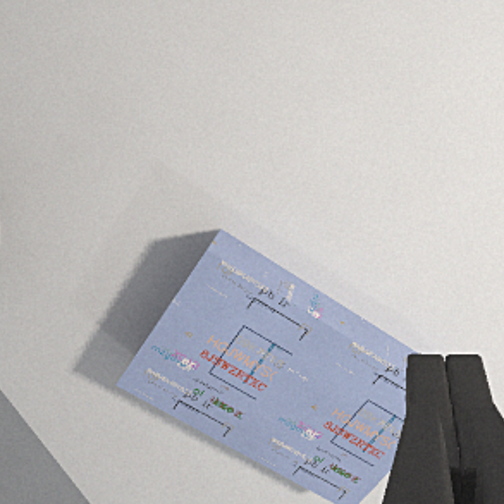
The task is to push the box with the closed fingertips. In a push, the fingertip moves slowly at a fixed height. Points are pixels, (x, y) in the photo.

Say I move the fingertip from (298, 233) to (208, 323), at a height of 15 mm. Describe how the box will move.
It slides, and turns counterclockwise by about 25° (seen from above).
